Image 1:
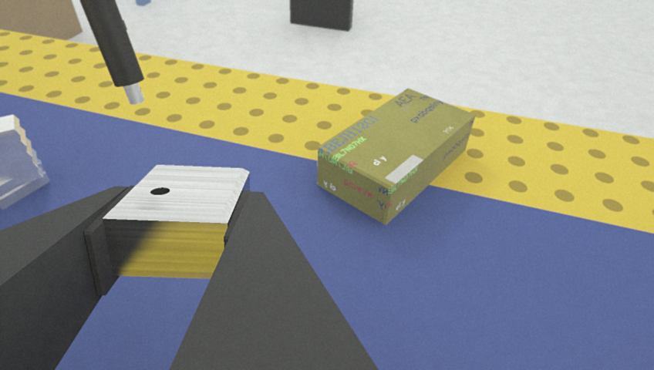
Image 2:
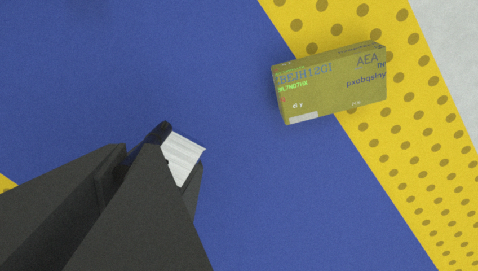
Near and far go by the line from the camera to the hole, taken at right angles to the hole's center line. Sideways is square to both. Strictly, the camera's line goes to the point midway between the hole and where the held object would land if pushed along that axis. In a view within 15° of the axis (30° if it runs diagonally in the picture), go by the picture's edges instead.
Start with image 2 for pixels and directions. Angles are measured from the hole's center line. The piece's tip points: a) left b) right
b

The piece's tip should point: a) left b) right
a

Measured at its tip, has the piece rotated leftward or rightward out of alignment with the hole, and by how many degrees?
Rightward, 13°

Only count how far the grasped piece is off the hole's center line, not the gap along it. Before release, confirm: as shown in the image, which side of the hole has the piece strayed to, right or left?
Right

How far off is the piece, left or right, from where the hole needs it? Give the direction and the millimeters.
4 mm right

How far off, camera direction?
25 mm too close to the camera.

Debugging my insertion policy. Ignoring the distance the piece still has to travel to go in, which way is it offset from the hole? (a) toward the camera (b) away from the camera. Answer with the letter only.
a

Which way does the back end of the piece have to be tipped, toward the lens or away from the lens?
Away from the lens

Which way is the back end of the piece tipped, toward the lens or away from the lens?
Toward the lens
